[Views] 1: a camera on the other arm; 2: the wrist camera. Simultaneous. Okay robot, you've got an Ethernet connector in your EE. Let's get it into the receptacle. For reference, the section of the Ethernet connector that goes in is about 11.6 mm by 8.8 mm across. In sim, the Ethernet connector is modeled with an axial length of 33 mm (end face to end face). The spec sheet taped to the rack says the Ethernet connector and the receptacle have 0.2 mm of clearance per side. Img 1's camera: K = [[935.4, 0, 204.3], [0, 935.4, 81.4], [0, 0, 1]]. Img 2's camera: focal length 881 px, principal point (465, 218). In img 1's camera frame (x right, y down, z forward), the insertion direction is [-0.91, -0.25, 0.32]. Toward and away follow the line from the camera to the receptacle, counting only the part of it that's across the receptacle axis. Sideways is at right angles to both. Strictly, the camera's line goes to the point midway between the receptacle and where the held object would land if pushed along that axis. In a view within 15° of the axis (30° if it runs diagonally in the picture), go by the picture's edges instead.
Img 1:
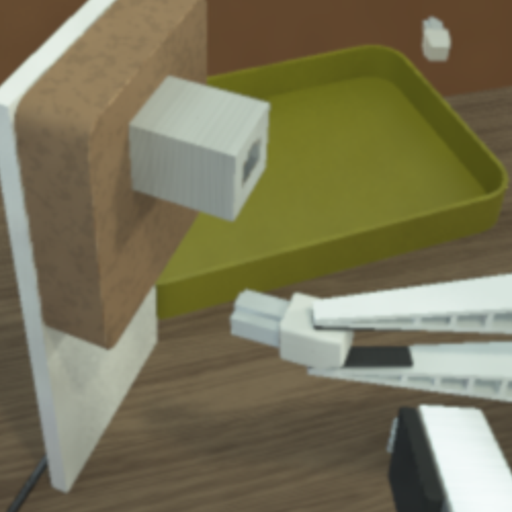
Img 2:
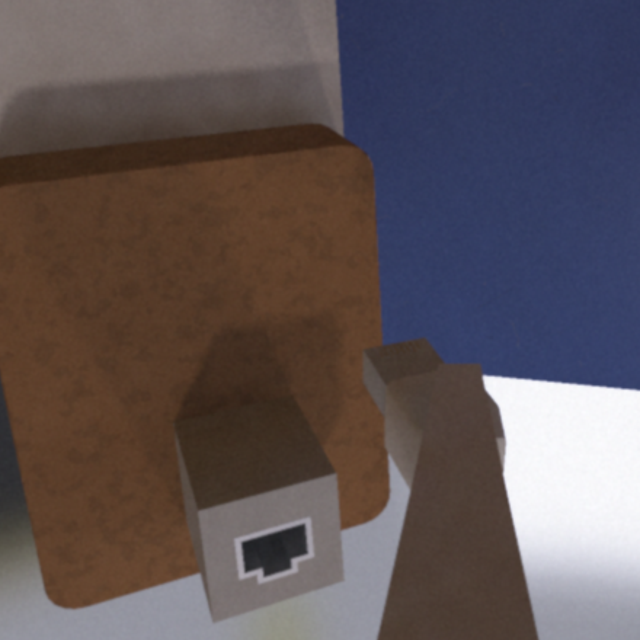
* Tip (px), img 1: (238, 311)
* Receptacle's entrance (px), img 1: (251, 162)
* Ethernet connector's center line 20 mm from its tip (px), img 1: (304, 329)
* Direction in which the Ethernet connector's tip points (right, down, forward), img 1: [-0.91, -0.16, 0.38]
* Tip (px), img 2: (393, 358)
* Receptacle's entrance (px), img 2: (275, 547)
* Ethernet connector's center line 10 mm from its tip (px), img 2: (414, 389)
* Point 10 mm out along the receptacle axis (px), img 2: (288, 582)
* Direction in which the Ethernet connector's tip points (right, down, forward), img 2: [-0.42, -0.38, 0.82]
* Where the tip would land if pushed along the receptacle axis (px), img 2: (381, 343)
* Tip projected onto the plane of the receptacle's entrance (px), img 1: (217, 304)
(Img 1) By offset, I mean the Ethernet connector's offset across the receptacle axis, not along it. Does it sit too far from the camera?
Yes.
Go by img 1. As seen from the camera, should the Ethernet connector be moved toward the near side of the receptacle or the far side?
near
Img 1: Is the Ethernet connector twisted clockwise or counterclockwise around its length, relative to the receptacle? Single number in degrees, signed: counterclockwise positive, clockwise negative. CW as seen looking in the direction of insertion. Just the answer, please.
-1.5
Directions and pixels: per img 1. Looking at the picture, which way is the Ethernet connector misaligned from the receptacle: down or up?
Down
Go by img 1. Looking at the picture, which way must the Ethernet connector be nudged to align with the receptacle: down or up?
Up
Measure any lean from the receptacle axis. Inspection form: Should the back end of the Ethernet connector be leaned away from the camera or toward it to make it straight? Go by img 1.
The back end should be leaned 4.4° away from the camera.
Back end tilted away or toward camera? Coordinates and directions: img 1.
toward
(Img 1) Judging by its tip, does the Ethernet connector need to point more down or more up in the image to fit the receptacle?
up
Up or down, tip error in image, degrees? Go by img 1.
Down 4.2°
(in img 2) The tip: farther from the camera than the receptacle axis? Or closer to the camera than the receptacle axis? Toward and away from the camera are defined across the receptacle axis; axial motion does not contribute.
Closer
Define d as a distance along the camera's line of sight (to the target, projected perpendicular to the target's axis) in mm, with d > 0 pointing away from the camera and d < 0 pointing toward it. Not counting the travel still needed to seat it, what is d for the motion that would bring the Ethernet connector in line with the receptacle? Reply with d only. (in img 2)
26.4
